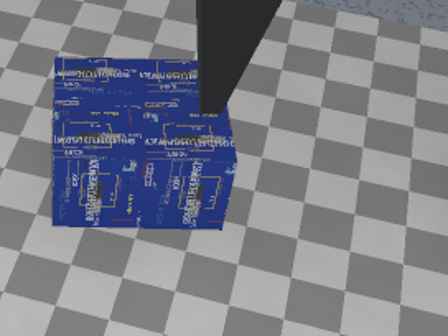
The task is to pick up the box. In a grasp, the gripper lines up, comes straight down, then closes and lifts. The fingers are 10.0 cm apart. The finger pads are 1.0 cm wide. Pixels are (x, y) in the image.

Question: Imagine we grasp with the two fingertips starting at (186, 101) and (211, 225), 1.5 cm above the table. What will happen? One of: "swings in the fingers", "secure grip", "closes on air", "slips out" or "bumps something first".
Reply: secure grip
